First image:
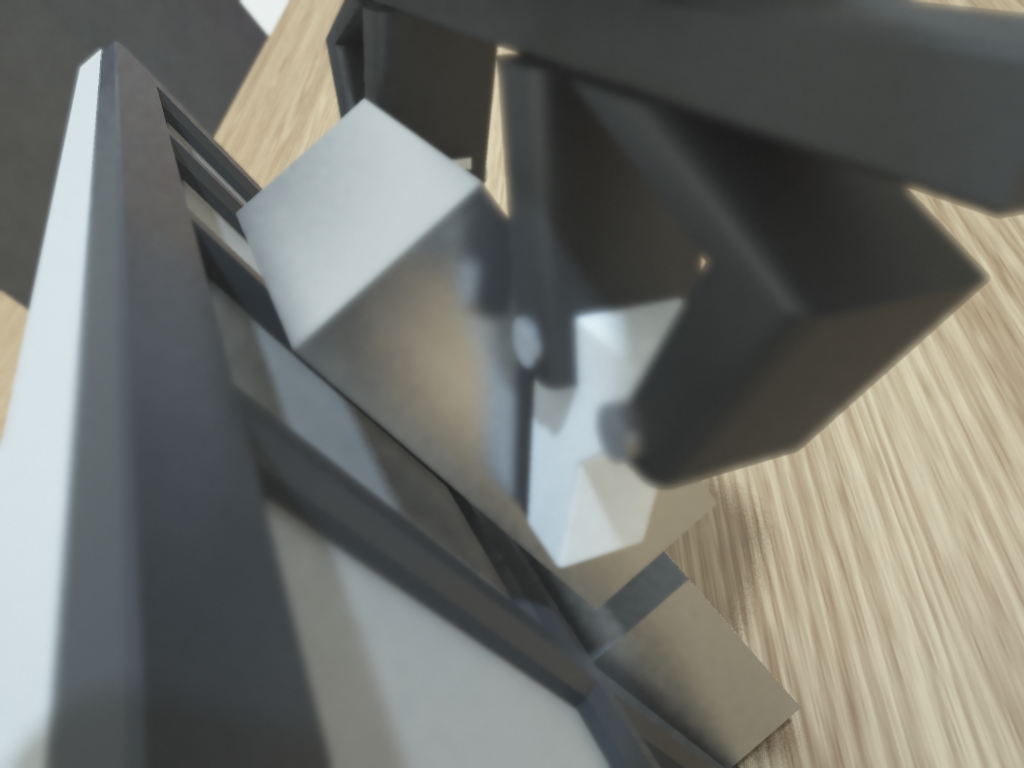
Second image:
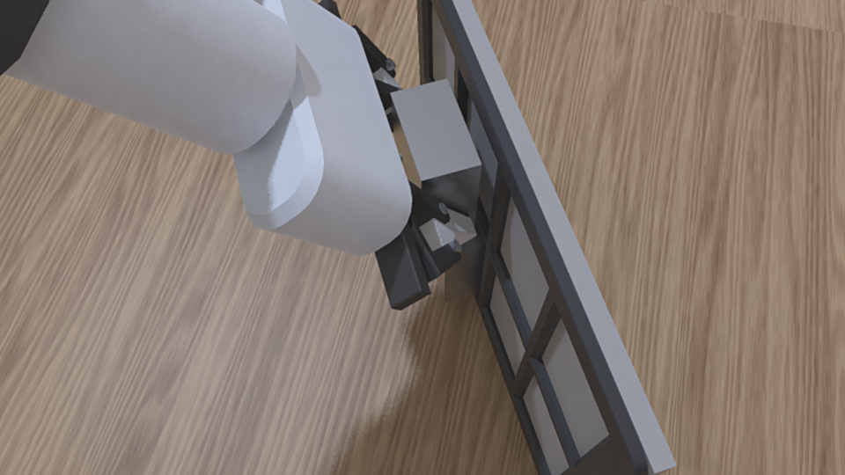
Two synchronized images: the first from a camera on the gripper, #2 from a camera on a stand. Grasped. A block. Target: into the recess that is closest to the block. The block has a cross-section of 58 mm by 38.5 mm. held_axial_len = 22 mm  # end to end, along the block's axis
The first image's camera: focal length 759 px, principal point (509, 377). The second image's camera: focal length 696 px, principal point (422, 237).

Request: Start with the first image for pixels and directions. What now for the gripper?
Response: It's lined up and straight, so slide it straight in.
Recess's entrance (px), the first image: (392, 443)
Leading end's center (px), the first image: (421, 418)
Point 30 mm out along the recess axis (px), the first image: (566, 292)
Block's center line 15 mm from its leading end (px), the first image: (508, 341)
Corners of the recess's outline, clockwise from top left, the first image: (204, 234), (463, 472), (568, 640), (248, 386)
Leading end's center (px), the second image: (461, 163)
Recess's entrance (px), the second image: (473, 160)
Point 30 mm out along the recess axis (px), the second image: (399, 180)
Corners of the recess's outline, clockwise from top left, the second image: (459, 73), (495, 161), (485, 236), (456, 159)
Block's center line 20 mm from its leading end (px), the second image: (412, 177)
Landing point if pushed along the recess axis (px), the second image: (473, 160)
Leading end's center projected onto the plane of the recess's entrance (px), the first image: (392, 443)
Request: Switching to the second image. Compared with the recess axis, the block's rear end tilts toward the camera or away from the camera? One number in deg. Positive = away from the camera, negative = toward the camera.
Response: -0.6
